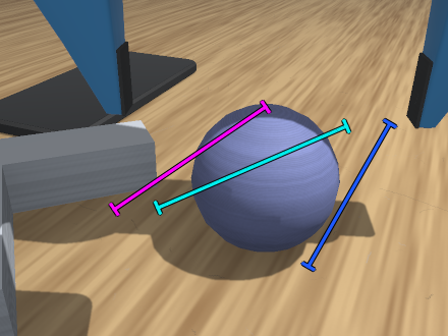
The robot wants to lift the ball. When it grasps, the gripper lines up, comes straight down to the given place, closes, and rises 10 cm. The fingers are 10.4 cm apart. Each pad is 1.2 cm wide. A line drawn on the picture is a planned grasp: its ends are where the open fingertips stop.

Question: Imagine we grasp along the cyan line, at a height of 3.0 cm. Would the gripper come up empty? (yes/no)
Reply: no
